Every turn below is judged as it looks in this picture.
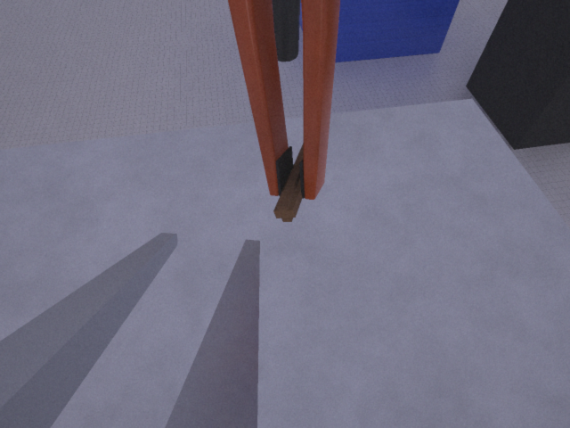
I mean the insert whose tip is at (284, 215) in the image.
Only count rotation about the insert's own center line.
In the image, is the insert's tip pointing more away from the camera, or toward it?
toward
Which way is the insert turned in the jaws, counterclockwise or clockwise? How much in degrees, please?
10° counterclockwise
